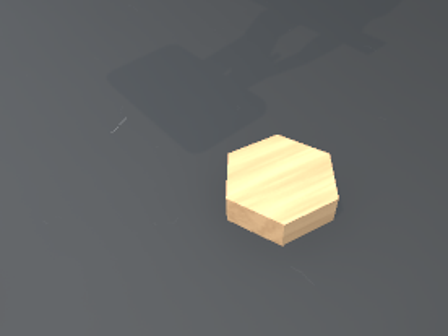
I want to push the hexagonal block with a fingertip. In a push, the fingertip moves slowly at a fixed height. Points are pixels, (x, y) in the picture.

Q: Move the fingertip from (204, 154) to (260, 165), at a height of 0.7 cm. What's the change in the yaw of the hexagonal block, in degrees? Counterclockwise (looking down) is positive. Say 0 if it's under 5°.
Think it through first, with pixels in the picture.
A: In the picture, it goes mostly right.
The center of mass is at (279, 186).
The push's line passes above the center of mass.
Pushing right, above the center of mass, turns it clockwise.
Answer: -13
